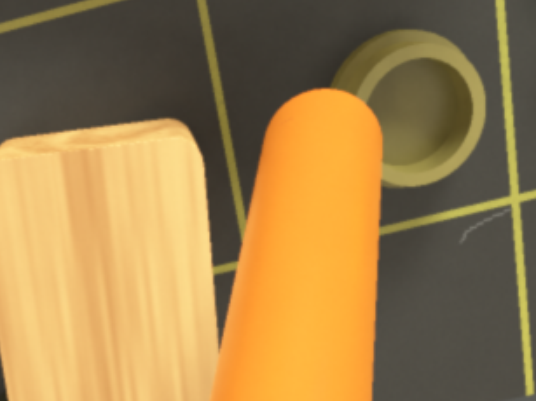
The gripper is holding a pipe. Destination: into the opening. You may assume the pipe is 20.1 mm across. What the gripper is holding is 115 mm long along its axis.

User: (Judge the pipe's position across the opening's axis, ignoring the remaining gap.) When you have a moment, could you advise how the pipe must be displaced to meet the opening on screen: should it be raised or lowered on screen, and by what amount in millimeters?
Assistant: Raised, 2.4 mm
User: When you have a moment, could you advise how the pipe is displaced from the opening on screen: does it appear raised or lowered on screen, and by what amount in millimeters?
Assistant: Lowered, 2.4 mm
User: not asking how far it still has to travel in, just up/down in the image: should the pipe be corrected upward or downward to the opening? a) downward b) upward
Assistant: b
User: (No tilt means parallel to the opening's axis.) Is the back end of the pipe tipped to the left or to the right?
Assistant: left
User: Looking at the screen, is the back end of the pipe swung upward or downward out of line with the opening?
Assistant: downward
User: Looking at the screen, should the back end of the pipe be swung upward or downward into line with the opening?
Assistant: upward
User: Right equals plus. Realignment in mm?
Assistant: 23.0 mm
